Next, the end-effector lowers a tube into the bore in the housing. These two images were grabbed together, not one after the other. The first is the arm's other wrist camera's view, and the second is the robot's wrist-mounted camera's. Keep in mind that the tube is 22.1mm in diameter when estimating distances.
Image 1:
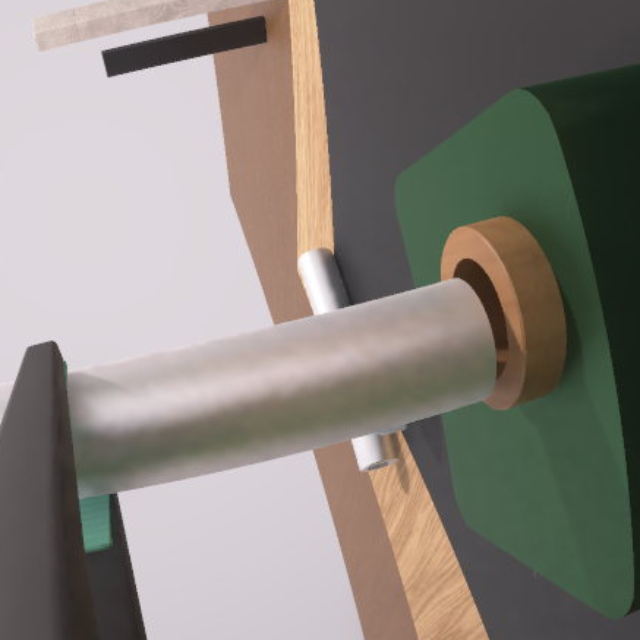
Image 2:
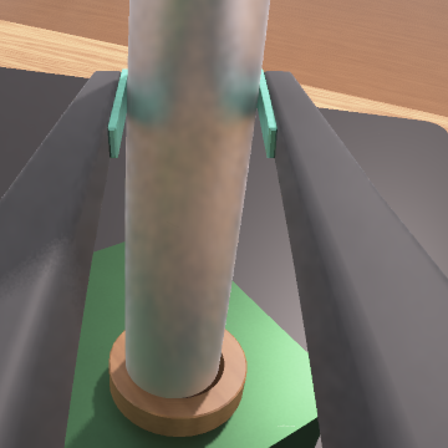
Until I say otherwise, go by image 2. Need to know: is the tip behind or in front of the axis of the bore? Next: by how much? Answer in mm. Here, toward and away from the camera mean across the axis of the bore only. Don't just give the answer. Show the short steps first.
Image 2: tip at (172, 361), bore at (178, 361)
Image 1: tip at (468, 339), bore at (478, 319)
Let g be the gap along the axis, d the offset away from image 2's camera, and s the offset to the right in image 2
s ≈ -1.4 mm
In image 2 it looks 0.0 mm out along the axis: 0.62 g + 0.78 d + 0.01 s = 0.0
In image 1 it looks 2.6 mm out along the axis: 0.92 g + 0.3 d - 0.26 s = 2.6
Solving: g = 3.3 mm, d = -2.6 mm
So: 2.6 mm in front

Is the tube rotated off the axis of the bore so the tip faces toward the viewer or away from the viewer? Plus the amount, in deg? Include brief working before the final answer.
If it were straight, the tube would be seen about 38° from end-on
It's seen about 38° from end-on
Its back end leans 38 - 38 = 0°
So: 0°
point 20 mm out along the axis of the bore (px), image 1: (377, 348)
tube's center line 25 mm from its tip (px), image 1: (336, 376)
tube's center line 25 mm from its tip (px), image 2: (177, 288)
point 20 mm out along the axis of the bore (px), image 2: (182, 306)
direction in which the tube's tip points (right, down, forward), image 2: [-0.08, 0.90, 0.44]
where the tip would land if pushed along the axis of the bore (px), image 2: (171, 369)
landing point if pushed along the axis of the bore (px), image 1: (484, 334)
